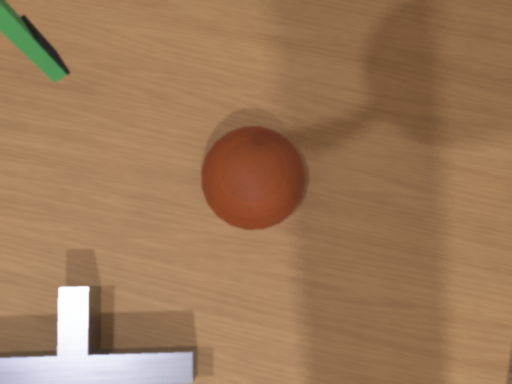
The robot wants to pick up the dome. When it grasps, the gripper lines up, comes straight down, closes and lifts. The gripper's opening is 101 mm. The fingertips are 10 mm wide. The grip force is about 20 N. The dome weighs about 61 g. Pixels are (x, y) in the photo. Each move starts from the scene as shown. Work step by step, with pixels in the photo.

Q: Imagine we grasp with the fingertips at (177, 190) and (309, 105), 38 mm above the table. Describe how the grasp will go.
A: Way in: clear.
Between the pads: nothing. They close 3 mm short of it.
Answer: The fingers miss it, and close on air.

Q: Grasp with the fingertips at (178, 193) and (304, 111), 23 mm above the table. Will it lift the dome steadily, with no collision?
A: Way in: clear.
The fingers overlap it by 12 mm from their tips.
They meet a corner or a slope.
That's too steep for friction to hold.
Answer: No
